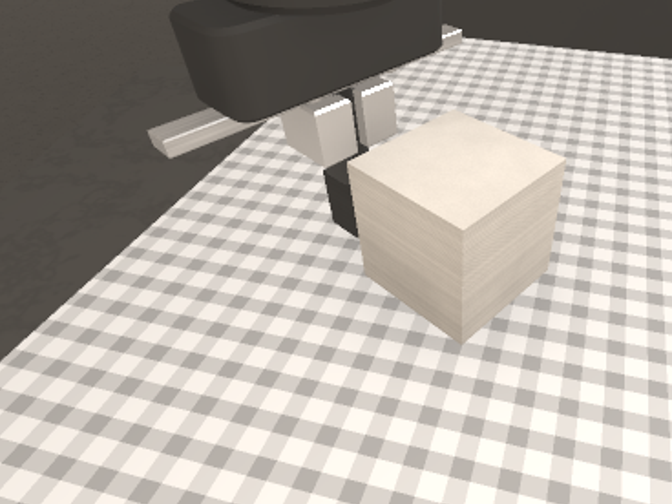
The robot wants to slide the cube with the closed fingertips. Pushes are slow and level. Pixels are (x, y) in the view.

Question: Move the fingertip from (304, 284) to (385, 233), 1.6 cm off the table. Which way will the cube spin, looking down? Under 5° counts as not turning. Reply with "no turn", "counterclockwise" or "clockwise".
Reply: clockwise
